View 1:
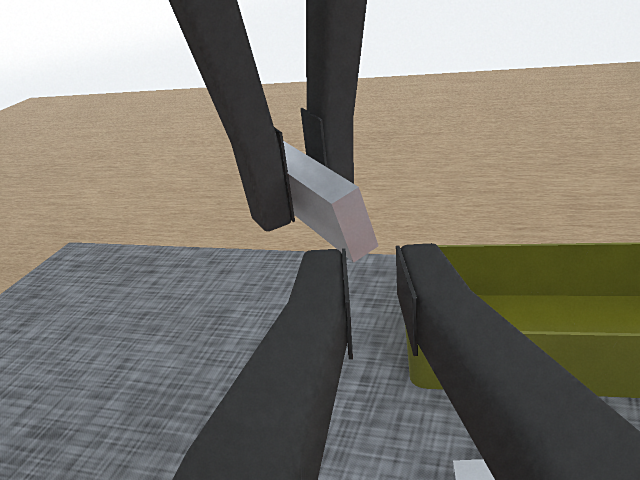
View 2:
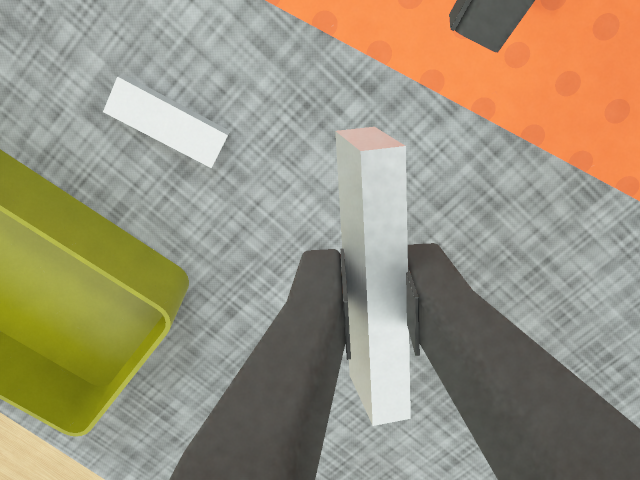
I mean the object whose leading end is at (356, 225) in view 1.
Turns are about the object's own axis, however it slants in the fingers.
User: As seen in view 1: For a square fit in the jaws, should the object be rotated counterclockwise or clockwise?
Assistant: clockwise
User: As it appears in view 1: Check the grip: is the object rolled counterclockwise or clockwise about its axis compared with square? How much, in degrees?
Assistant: 12° counterclockwise
